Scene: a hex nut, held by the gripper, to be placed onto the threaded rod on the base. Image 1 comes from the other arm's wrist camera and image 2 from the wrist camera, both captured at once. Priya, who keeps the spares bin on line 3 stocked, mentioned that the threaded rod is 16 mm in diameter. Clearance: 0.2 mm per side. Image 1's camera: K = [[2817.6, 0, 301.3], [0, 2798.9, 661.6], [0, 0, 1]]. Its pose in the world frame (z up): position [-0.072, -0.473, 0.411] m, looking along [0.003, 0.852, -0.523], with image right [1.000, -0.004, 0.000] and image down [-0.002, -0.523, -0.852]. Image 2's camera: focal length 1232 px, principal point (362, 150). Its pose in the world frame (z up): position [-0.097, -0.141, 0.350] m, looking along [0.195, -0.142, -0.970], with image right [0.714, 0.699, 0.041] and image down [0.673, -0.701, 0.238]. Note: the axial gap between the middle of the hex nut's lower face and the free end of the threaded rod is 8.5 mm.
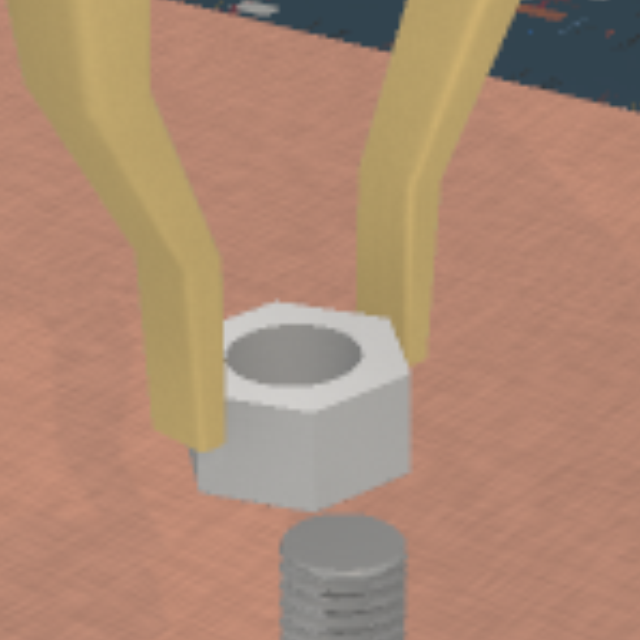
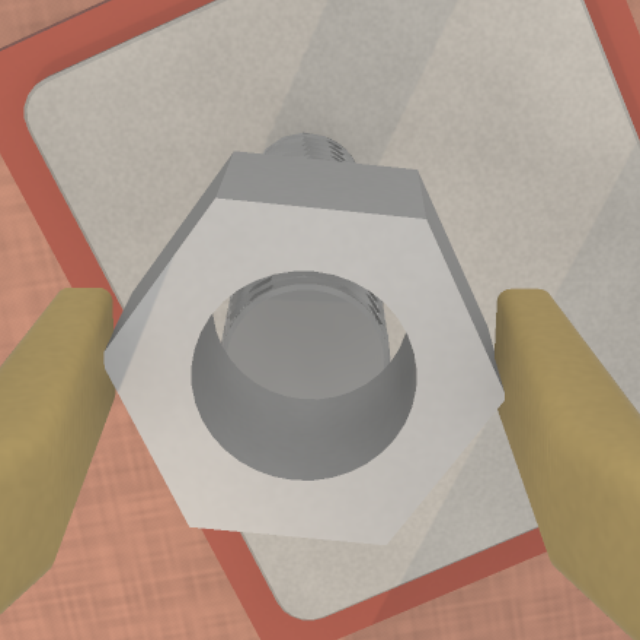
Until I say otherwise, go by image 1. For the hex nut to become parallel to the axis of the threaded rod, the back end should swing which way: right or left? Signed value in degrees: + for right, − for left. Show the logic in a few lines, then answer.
Leading end at (296, 454)
10 mm back along its center line: (294, 381)
If it were straight, that would be at (296, 380)
The difference has a component of 1.8 px left
At about 8.36 px/mm, that's 1.8 / 8.36 = 0.2 mm
Its back end leans asin(0.2 / 10) = 1° that way, so its leading end points right
=> 1
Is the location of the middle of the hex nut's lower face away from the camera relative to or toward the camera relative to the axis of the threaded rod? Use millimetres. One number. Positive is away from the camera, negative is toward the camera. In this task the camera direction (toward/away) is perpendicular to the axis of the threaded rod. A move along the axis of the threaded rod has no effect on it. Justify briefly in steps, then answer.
Image 1: leading end at (296, 454), threaded rod at (343, 541)
Image 2: leading end at (311, 308), threaded rod at (305, 365)
Let g be the gap along the axis, d the offset away from image 1's camera, and s the offset to the right in image 1
s ≈ -5.8 mm
In image 1 it looks 10.6 mm out along the axis: 0.87 g + 0.49 d = 10.6
In image 2 it looks -4.6 mm out along the axis: 0.4 g - 0.66 d + 0.64 s = -4.6
Solving: g = 8.5 mm, d = 6.5 mm
=> 6.5
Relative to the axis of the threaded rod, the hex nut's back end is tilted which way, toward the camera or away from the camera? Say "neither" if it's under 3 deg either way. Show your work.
If it were straight, the hex nut would be seen about 63° from end-on
It's seen about 61° from end-on
Its back end leans 63 - 61 = 2° toward the camera, so its leading end points away from the camera
=> neither
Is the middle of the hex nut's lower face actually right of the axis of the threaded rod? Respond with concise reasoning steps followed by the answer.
Leading end at (296, 454), threaded rod at (343, 541)
Gap along the axis ≈ 8.5 mm
Pushed straight on, it lands at (296, 515)
Its miss has a component of 47.1 px left
Scale that way ≈ 8.19 px/mm
Offset = 47.1 / 8.19 = 5.8 mm
=> No
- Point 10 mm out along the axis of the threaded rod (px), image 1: (344, 468)
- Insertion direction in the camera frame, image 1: [0.00, 0.85, 0.52]
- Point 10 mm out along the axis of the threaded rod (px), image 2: (305, 413)
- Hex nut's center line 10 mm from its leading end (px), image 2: (306, 357)
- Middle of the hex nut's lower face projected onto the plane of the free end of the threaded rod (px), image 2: (310, 274)
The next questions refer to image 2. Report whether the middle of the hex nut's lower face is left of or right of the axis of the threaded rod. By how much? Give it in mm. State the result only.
0.5 mm right
